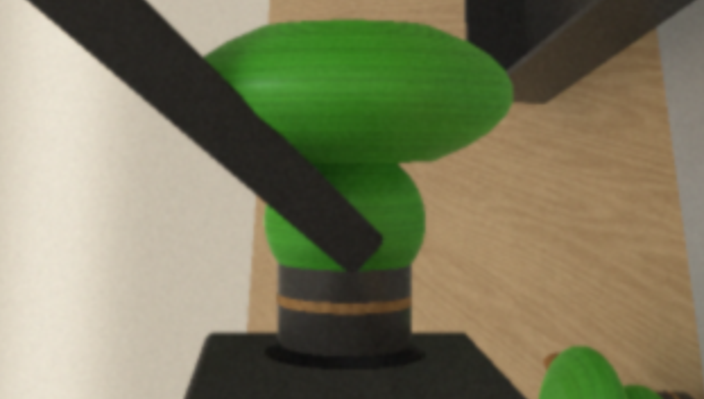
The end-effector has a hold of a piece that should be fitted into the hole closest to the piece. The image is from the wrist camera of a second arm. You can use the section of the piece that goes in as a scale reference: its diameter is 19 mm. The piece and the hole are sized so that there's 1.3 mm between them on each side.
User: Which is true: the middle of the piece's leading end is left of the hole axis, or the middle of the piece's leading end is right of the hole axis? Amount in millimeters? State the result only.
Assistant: 0.1 mm left
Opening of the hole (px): (344, 352)
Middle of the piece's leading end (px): (344, 343)
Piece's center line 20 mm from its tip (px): (344, 201)
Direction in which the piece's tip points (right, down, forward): [0.00, 1.00, 0.03]
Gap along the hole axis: 1.2 mm
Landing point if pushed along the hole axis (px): (344, 351)
